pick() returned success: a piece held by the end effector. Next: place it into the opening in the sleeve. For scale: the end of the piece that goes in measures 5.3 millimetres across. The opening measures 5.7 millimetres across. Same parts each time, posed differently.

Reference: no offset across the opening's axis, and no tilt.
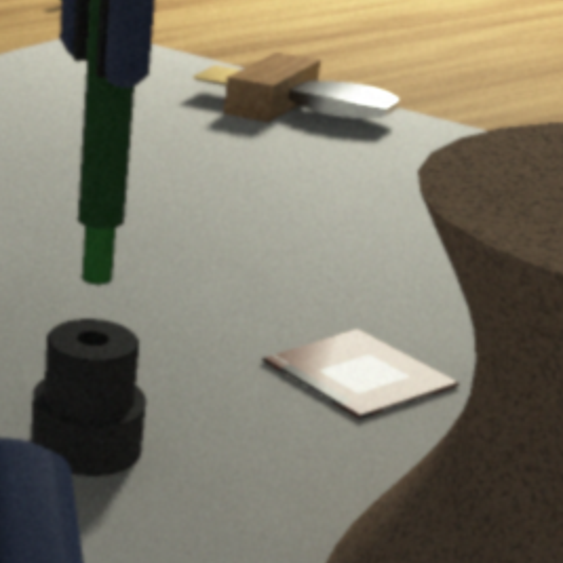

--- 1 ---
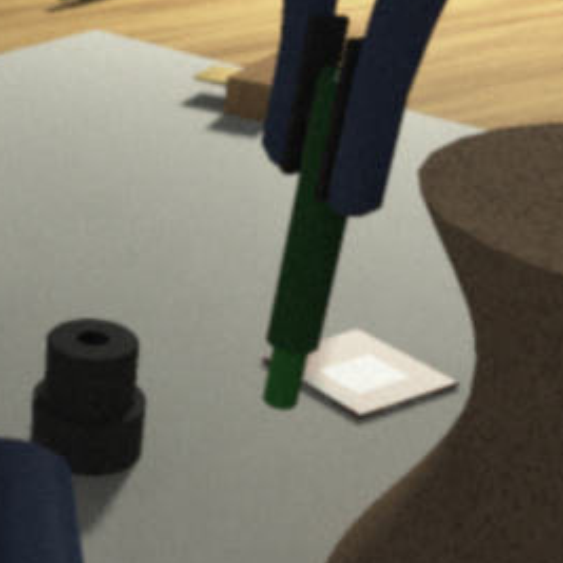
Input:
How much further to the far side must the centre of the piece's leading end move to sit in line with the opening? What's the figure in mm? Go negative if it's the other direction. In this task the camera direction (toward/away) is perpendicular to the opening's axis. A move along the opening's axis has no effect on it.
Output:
16.4
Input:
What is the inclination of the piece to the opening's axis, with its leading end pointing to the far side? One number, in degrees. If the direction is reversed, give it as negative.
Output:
2
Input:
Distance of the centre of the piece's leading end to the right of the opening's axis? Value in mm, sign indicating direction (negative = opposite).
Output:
30.9
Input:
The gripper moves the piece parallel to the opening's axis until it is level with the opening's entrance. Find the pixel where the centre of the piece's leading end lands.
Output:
(279, 406)
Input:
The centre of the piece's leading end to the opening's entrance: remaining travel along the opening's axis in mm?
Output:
0.9 mm

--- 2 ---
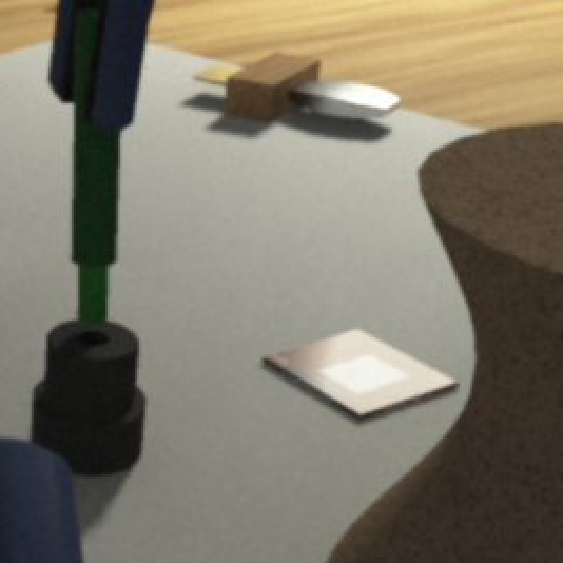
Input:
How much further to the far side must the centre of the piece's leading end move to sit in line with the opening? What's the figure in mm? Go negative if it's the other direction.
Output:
-3.6
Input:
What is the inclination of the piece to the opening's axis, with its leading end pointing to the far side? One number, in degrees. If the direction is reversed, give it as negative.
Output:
-4
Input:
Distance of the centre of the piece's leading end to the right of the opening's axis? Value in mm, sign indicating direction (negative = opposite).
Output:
-0.3
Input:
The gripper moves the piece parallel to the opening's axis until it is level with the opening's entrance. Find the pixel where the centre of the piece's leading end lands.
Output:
(91, 328)
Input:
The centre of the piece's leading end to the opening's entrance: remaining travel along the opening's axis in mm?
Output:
2.2 mm
